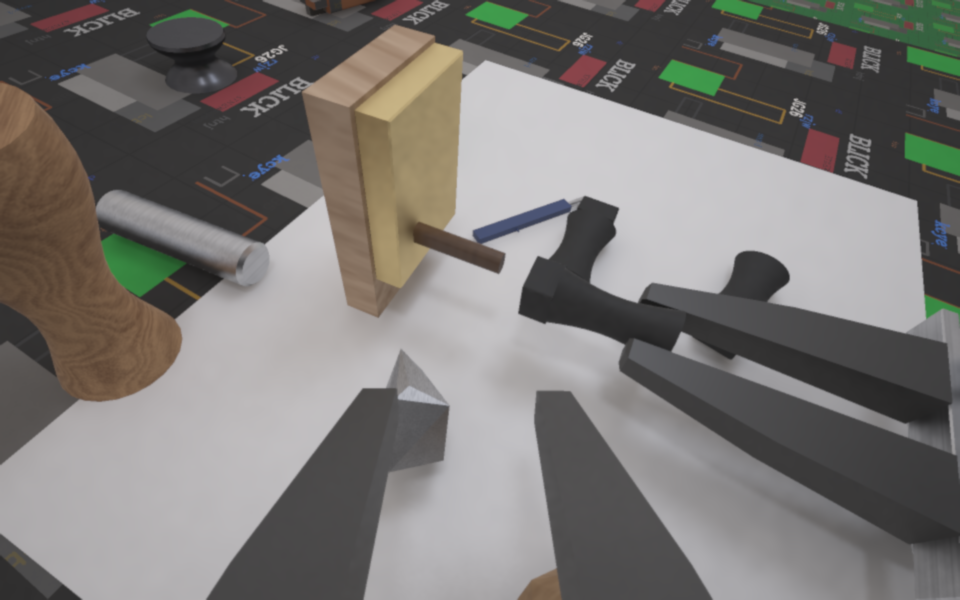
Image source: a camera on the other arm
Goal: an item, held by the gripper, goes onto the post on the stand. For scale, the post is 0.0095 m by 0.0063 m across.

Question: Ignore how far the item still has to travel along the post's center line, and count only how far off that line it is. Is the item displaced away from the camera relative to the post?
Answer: Yes
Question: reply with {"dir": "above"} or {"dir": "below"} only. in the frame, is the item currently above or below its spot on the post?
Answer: {"dir": "below"}
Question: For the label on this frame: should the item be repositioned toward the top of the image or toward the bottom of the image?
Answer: Top
